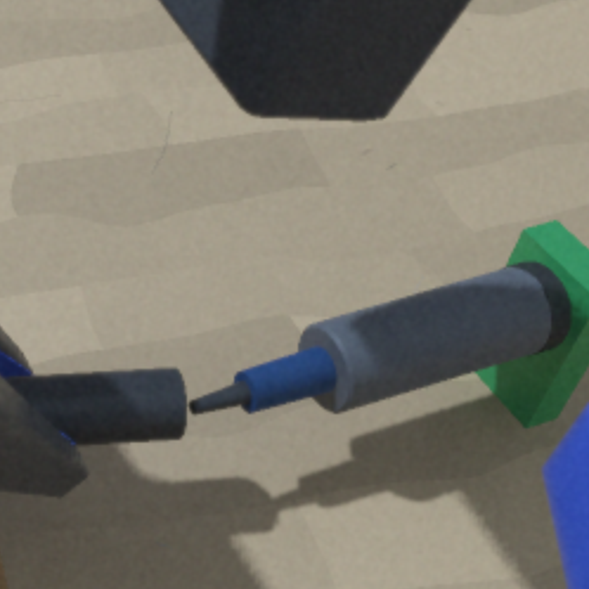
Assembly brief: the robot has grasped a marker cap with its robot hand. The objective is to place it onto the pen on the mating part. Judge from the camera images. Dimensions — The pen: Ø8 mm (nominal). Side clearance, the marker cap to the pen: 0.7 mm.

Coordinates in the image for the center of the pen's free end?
(192, 408)
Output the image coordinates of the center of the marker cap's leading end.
(178, 403)
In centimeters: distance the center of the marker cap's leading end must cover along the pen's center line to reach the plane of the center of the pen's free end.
0.2 cm
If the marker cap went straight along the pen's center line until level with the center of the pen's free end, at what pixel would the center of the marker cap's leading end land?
(187, 400)
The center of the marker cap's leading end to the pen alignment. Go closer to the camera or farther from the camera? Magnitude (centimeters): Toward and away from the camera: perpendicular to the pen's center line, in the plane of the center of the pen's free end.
0.1 cm closer
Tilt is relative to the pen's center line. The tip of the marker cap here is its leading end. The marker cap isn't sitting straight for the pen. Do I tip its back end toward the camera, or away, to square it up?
Toward
